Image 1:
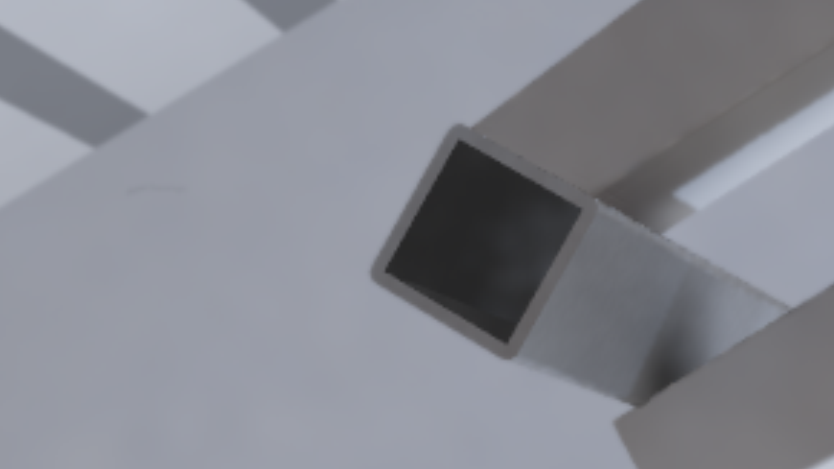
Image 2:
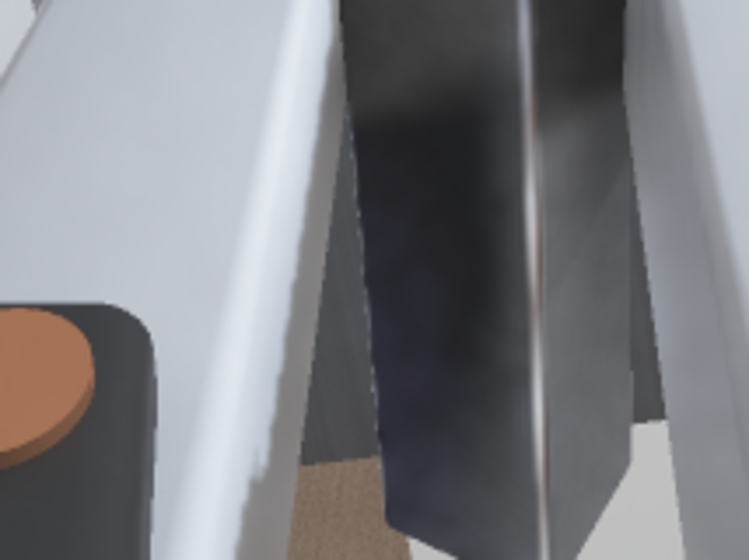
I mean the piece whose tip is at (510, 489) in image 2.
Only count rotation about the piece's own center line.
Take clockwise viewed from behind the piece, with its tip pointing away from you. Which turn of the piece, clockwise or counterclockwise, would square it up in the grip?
Counterclockwise
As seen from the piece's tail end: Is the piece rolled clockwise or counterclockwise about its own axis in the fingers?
Clockwise
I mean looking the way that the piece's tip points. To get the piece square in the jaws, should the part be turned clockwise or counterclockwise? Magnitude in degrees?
Counterclockwise, 29°
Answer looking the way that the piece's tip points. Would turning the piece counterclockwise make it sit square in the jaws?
Yes
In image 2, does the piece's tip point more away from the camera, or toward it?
Away
